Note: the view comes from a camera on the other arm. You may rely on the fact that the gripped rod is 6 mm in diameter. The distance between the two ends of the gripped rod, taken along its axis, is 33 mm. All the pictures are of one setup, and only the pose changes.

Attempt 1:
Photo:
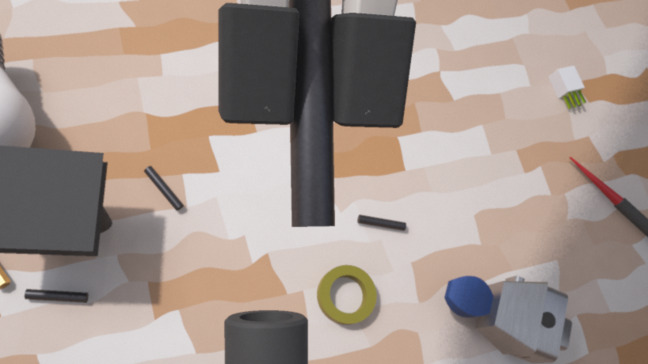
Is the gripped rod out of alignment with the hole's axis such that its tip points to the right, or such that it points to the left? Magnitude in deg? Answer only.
Right, 1°
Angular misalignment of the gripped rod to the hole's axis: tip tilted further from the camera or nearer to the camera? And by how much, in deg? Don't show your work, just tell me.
0°
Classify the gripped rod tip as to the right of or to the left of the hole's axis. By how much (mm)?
Right, 6 mm
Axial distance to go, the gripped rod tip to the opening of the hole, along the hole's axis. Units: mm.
11 mm

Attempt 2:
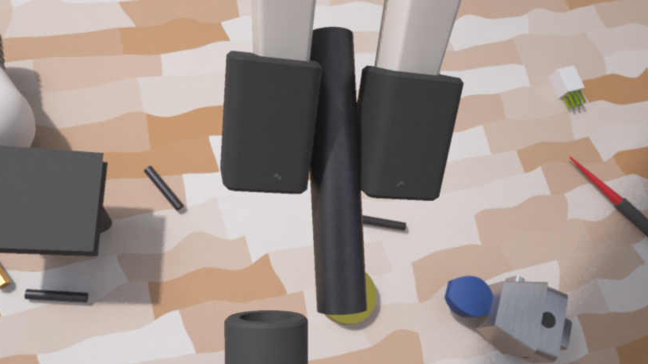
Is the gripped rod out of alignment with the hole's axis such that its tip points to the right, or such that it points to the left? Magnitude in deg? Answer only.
Right, 3°
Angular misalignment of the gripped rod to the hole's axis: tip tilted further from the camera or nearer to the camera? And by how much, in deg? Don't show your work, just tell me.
Further, 1°
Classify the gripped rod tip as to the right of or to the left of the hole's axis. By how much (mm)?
Right, 9 mm
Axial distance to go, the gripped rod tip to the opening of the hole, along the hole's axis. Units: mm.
1 mm
